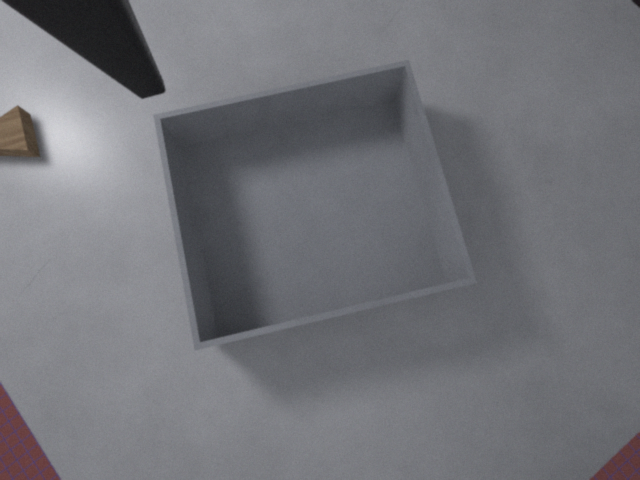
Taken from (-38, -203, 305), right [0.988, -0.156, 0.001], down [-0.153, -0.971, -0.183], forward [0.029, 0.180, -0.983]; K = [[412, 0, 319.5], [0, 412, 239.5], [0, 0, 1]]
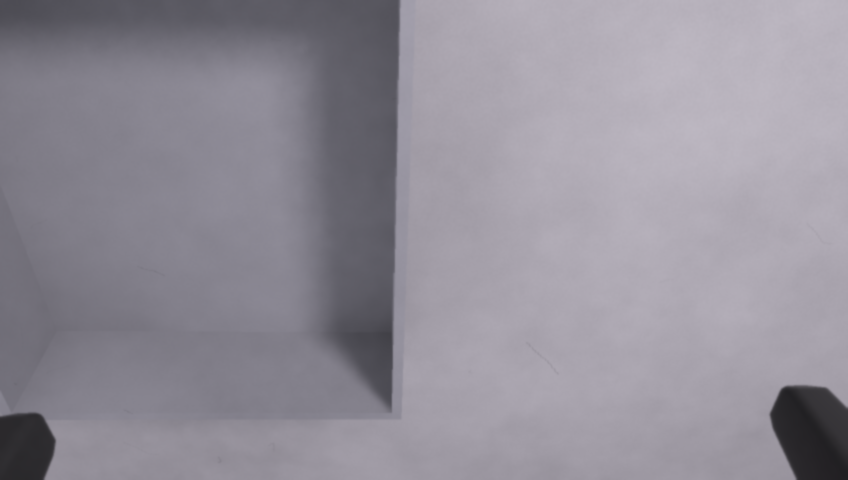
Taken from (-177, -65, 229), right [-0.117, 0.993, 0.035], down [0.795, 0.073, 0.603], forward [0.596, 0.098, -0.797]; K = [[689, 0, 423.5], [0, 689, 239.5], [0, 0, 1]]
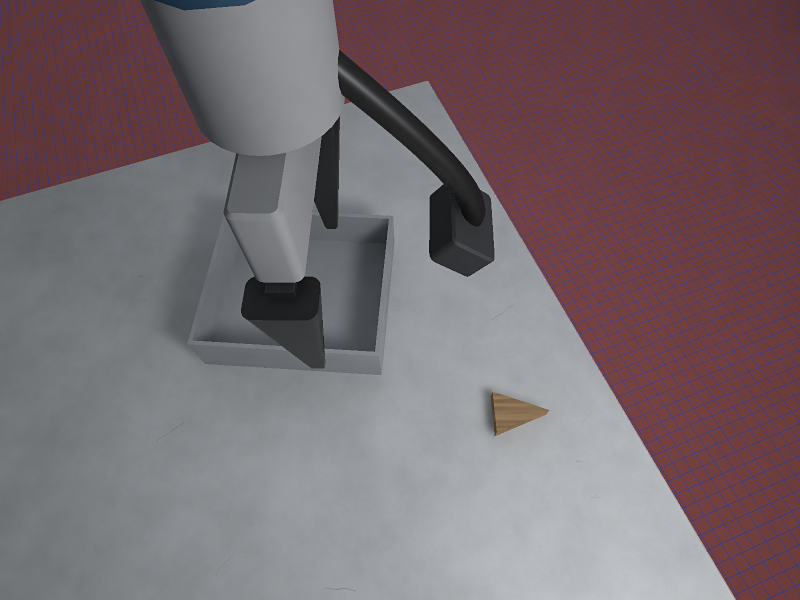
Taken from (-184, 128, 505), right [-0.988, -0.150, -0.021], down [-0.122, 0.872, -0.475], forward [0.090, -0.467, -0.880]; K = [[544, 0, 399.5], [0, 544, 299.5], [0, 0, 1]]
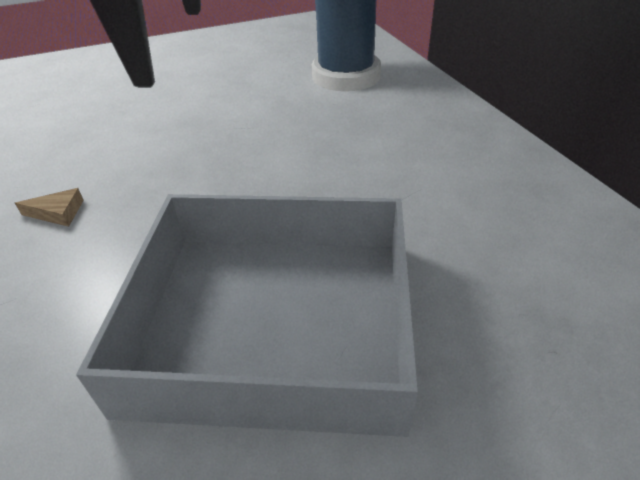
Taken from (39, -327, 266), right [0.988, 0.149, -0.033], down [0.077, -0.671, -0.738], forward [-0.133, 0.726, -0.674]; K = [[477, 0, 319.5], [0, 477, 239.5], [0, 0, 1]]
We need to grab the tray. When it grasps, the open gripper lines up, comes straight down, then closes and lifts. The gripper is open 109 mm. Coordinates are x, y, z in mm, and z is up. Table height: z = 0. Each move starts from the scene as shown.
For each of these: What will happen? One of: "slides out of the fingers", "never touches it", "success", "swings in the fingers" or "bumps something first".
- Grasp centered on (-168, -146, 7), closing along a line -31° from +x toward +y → bumps something first
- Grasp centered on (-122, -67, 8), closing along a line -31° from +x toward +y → swings in the fingers
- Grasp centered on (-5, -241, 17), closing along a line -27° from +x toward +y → bumps something first
